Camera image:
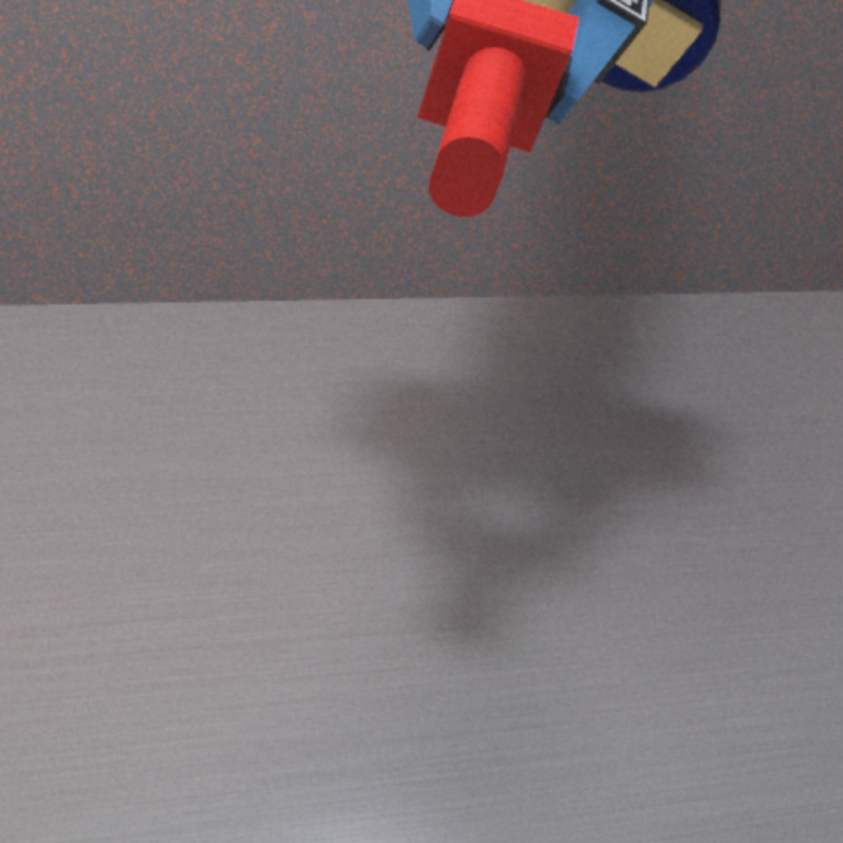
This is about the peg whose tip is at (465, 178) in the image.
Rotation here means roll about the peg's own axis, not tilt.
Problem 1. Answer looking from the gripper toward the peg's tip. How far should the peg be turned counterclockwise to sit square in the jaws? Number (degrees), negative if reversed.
14
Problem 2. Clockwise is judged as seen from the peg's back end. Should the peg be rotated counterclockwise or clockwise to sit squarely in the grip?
counterclockwise
